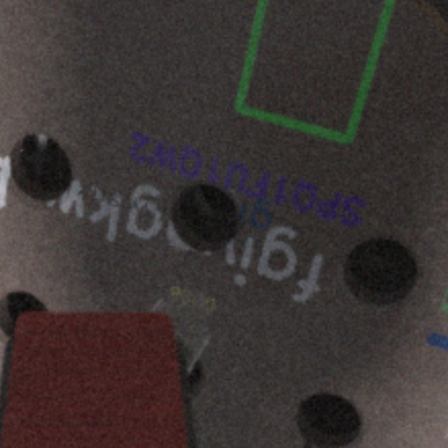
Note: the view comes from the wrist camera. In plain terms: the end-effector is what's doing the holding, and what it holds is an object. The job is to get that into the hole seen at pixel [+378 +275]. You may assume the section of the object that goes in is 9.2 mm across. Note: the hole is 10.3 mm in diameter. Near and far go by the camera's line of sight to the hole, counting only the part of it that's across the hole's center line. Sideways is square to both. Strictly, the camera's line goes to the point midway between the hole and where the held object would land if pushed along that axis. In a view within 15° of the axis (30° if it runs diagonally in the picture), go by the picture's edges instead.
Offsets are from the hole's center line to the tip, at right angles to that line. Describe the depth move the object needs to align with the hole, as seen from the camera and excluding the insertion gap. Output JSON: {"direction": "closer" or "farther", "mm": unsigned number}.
{"direction": "closer", "mm": 13}
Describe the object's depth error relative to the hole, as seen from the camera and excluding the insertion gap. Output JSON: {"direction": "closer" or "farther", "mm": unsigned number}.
{"direction": "farther", "mm": 13}
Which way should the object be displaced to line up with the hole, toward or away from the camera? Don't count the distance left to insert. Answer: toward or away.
toward
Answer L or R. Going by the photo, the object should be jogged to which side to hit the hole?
R
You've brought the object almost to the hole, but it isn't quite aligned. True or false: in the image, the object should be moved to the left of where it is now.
False
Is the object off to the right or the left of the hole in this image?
The left
